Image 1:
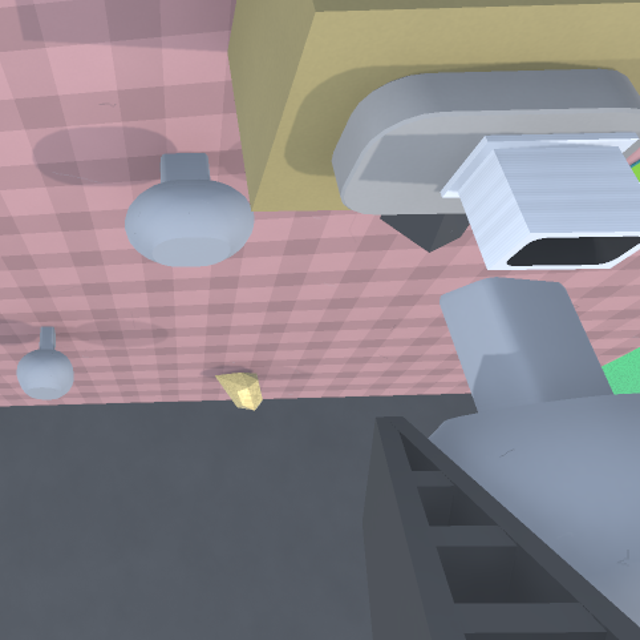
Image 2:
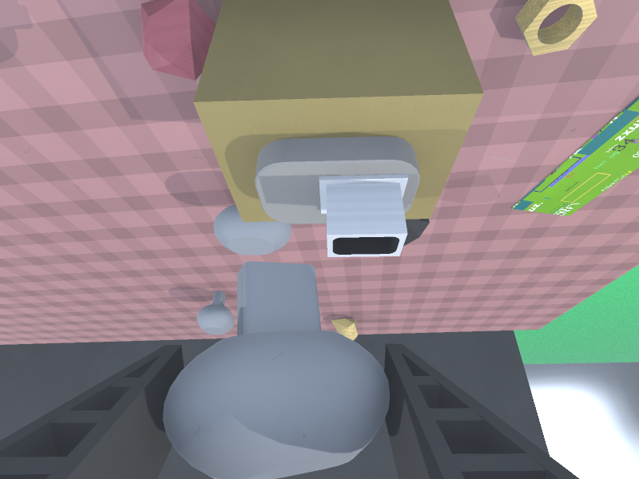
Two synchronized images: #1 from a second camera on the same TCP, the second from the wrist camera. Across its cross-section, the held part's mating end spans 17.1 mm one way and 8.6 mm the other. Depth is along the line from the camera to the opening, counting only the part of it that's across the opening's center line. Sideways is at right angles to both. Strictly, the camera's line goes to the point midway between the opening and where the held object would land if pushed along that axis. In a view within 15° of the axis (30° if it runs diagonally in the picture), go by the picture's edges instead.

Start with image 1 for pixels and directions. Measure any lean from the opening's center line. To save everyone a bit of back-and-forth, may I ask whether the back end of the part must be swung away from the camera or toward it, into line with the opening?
Toward
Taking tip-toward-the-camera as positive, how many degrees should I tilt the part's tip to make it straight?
-8 degrees
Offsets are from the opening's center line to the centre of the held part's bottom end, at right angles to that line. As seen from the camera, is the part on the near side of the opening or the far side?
near
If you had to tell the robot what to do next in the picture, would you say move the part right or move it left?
I'd say move it right.
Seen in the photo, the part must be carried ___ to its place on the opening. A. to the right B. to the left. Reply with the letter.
A
